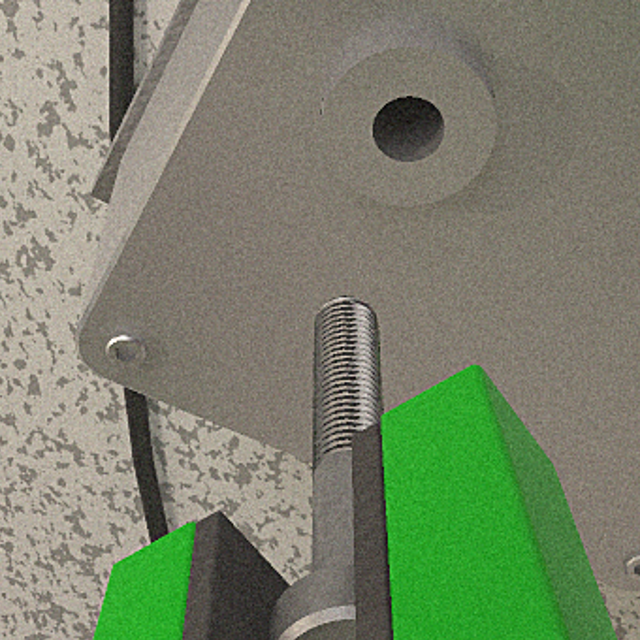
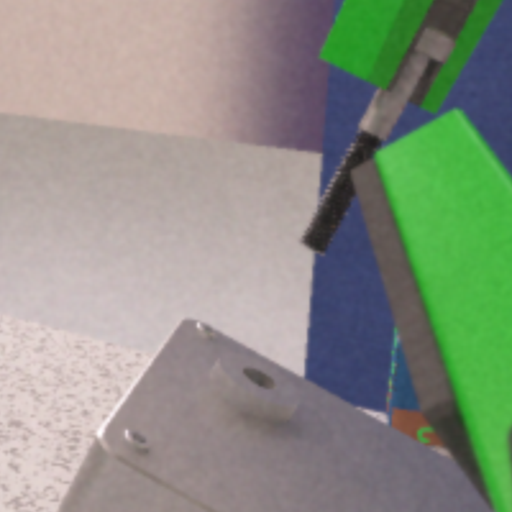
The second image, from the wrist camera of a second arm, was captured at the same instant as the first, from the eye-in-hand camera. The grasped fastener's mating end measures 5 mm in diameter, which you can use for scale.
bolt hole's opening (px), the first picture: (408, 129)
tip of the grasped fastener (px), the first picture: (346, 322)
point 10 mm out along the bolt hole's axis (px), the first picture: (411, 186)
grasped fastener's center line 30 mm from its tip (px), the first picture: (351, 578)
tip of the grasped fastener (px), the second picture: (311, 248)
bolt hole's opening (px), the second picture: (259, 378)
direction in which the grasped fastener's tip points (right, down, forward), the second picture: [-0.43, 0.87, 0.25]
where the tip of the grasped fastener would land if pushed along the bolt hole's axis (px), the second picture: (237, 378)
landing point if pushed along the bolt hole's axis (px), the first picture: (349, 157)
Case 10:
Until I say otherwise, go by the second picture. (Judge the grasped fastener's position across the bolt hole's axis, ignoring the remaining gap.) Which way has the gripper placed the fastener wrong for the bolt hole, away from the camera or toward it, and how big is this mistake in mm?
Toward the camera, 5.1 mm.
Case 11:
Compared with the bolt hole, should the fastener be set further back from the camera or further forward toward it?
Further back
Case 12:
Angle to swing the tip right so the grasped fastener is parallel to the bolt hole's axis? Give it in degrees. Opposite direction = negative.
-1
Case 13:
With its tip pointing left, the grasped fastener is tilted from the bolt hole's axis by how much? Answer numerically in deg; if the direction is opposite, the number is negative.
-1
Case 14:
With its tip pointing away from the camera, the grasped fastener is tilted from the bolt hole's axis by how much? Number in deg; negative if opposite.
-5
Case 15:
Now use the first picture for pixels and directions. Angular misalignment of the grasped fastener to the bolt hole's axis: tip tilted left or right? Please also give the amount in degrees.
left, 1°
